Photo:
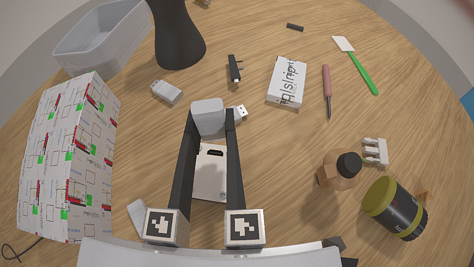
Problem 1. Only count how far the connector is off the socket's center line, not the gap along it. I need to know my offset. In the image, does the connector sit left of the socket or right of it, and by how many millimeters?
Right of it, 3.5 mm
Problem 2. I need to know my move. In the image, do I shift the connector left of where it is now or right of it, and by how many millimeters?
Left of it, 3.5 mm
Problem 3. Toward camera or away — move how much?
2.4 mm toward the camera.
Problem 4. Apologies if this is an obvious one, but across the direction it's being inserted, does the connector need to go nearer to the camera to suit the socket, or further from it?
nearer
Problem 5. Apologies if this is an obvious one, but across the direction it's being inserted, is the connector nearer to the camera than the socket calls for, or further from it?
further
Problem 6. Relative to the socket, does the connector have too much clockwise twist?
No.
